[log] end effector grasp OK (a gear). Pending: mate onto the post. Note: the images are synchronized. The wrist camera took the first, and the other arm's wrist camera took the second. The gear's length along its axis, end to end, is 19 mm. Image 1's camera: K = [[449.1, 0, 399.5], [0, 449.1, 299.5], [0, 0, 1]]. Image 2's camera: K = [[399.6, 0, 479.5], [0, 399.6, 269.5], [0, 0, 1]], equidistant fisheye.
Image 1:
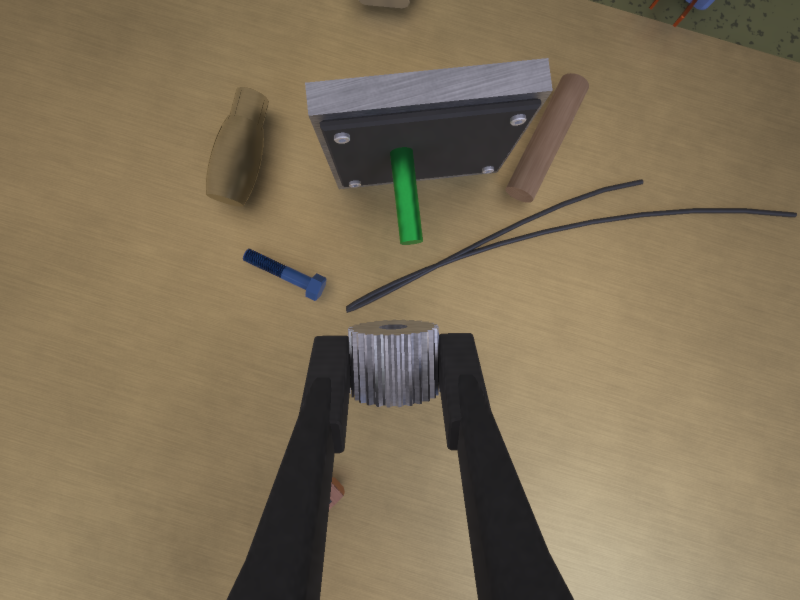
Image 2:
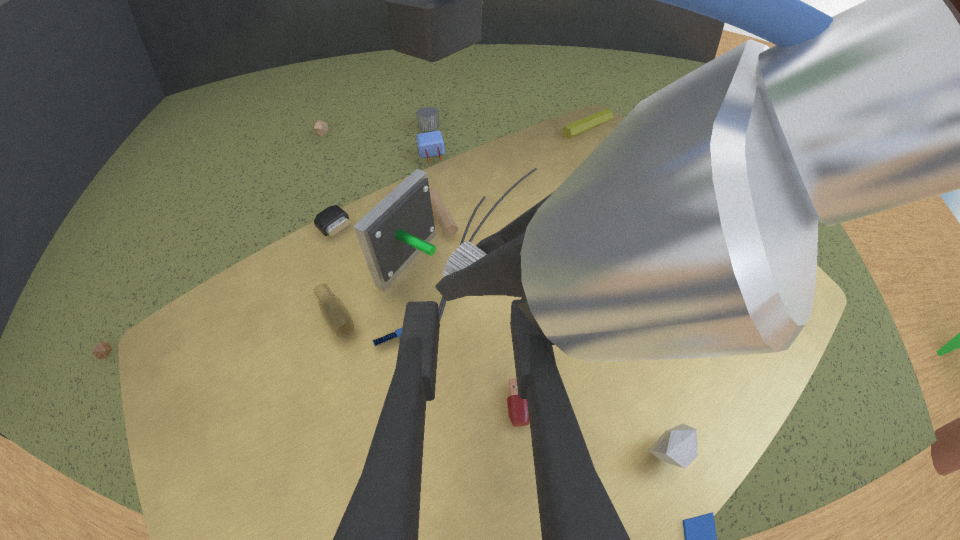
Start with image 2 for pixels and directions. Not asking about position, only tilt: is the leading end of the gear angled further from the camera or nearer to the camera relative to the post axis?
Nearer
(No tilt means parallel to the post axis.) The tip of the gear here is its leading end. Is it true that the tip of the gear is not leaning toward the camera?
No
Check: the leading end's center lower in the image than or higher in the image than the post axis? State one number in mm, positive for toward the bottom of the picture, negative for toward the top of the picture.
-2.1
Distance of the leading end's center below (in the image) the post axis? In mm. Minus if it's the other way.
-2.1
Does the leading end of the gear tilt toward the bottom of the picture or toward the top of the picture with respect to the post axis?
Up
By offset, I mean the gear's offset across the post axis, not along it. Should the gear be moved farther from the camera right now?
Yes
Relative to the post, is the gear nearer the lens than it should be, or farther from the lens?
Nearer
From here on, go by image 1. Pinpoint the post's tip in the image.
(411, 242)
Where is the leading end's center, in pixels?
(393, 326)
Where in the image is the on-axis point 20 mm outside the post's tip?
(418, 302)
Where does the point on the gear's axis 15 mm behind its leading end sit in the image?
(394, 377)
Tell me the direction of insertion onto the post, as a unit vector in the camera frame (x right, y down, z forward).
[-0.11, -0.99, 0.05]
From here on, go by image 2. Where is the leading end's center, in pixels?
(456, 258)
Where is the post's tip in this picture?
(432, 250)
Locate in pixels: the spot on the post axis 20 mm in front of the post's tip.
(457, 262)
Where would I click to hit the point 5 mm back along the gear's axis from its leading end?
(462, 263)
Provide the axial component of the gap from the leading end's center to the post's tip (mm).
27.1 mm
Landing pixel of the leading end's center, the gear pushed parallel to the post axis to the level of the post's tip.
(421, 241)
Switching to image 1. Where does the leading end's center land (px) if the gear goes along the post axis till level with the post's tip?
(383, 234)
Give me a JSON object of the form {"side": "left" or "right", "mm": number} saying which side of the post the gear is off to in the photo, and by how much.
{"side": "left", "mm": 8.5}
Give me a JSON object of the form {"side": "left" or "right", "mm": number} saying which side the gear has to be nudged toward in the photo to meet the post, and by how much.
{"side": "right", "mm": 8.5}
